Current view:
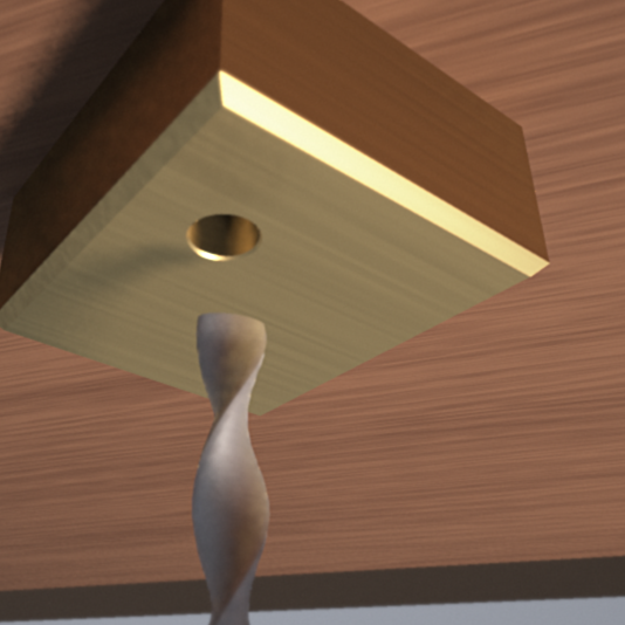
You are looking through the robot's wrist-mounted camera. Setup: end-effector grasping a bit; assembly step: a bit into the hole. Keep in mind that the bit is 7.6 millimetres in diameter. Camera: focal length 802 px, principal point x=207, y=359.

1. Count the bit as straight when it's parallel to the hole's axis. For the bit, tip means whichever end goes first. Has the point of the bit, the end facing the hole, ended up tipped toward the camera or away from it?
Toward the camera
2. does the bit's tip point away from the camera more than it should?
no
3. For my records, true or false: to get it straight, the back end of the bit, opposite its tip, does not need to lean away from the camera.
True
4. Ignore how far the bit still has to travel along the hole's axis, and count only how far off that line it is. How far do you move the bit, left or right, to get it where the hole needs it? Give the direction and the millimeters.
1.1 mm left
